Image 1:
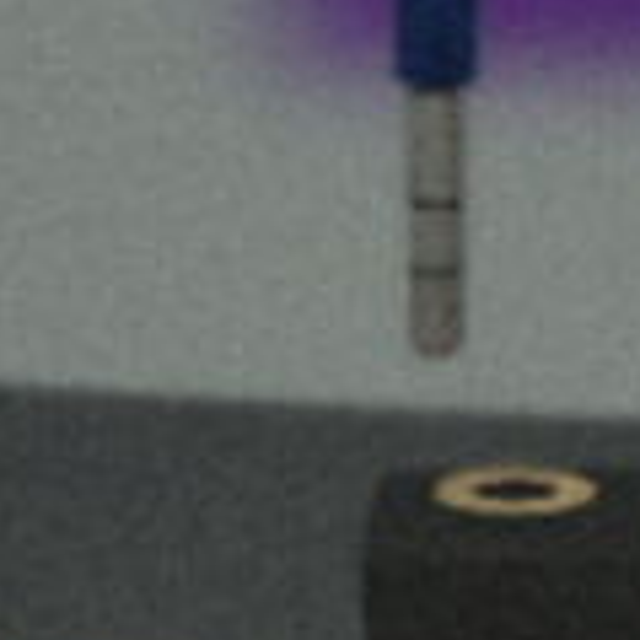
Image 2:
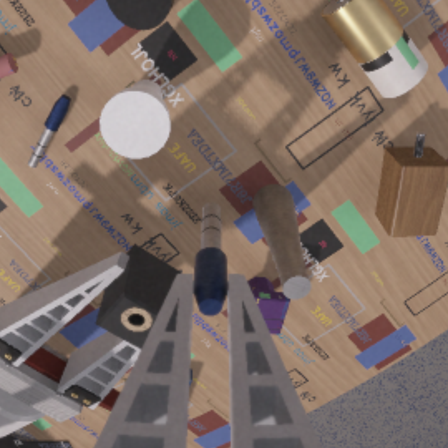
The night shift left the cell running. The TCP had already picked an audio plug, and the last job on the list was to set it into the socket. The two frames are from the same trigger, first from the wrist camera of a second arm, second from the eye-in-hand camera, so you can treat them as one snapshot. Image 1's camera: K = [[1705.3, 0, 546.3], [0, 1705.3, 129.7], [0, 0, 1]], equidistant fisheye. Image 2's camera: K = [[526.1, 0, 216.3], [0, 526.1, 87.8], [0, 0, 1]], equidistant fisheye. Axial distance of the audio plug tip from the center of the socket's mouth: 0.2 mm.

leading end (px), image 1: [436, 352]
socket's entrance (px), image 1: [514, 490]
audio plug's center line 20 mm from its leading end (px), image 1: [436, 174]
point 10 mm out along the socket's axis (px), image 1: [513, 364]
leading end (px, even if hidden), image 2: [211, 208]
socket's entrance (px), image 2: [136, 319]
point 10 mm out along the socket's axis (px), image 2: [133, 336]
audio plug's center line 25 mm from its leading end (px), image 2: [211, 250]
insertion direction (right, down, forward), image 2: [-0.02, -0.26, 0.96]
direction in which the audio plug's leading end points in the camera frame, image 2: [0.00, -0.30, 0.95]
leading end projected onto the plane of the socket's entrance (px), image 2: [211, 208]
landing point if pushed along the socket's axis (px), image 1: [436, 354]

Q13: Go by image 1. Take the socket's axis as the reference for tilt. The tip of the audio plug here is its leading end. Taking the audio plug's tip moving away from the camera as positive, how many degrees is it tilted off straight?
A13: 2°

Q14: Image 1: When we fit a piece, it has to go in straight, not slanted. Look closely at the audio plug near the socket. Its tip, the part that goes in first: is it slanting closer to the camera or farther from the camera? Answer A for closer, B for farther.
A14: B

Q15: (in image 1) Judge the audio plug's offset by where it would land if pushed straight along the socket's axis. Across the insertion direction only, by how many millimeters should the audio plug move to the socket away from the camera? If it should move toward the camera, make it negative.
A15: -58.6 mm
